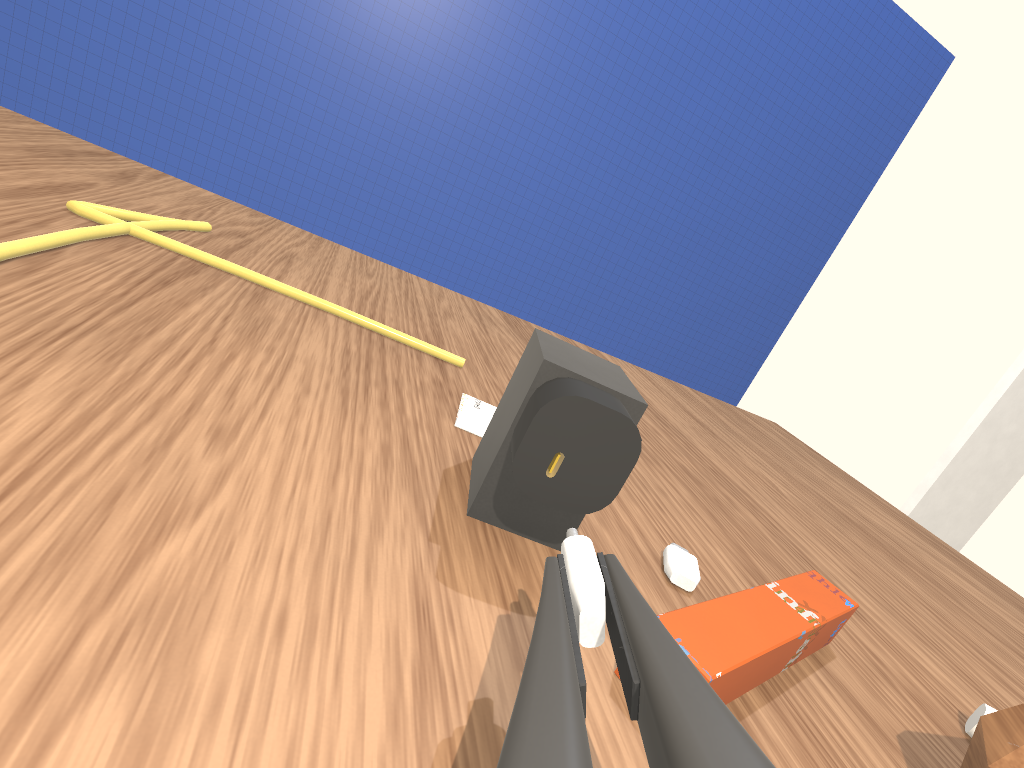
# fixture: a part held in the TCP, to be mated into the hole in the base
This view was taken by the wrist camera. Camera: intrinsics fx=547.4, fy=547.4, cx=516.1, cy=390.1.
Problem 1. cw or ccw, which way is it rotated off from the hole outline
ccw
